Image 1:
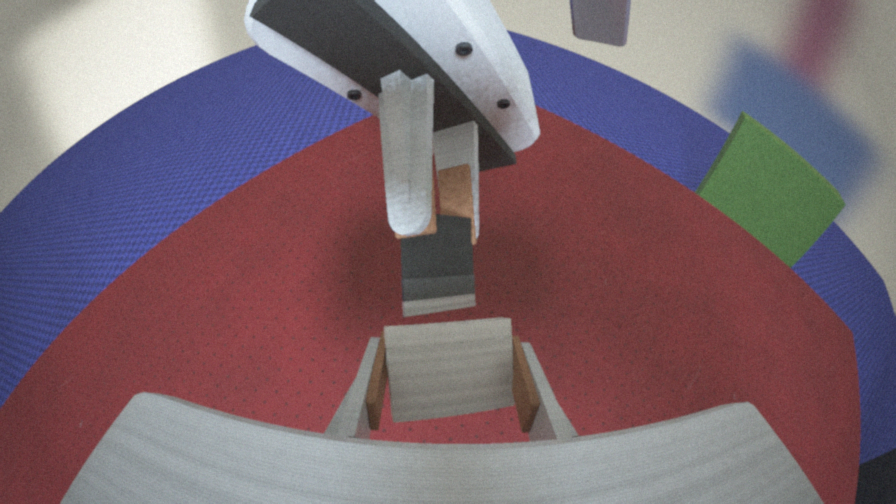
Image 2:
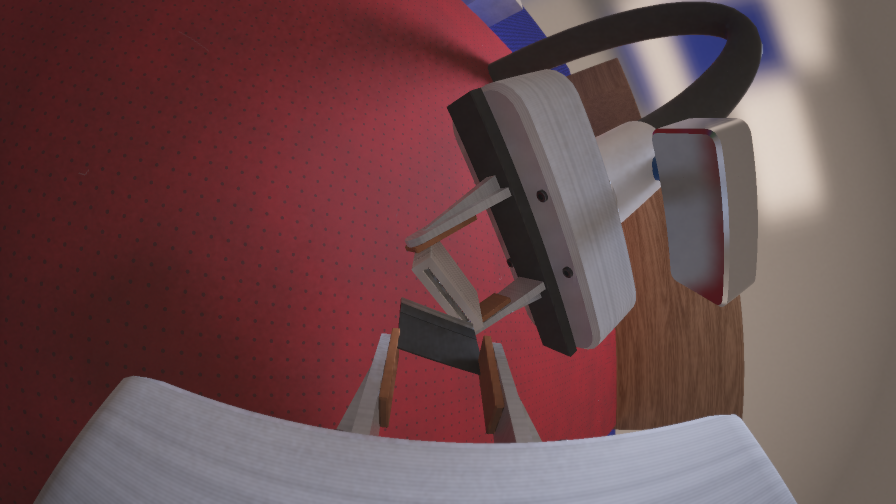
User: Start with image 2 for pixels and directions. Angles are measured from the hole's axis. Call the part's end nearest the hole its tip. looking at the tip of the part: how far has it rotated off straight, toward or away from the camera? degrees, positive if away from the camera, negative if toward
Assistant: +2.8°
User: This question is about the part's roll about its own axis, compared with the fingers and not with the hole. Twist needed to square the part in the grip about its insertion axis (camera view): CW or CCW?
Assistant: CCW
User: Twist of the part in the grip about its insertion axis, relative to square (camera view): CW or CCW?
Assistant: CW
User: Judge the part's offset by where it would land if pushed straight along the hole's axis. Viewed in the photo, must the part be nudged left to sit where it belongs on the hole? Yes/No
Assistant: No
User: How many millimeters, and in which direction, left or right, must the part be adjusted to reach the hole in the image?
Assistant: 4 mm, right
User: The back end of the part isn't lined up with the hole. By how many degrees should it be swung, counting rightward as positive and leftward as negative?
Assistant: -3.8°
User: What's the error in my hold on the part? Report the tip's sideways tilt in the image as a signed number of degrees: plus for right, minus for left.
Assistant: -3.8°
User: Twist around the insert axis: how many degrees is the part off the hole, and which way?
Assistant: 29.9°, counterclockwise
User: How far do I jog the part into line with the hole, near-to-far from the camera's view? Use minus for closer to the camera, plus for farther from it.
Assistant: -3 mm
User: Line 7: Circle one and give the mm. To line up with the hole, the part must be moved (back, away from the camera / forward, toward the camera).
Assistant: Forward, toward the camera, 3 mm
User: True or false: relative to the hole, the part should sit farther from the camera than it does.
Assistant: False
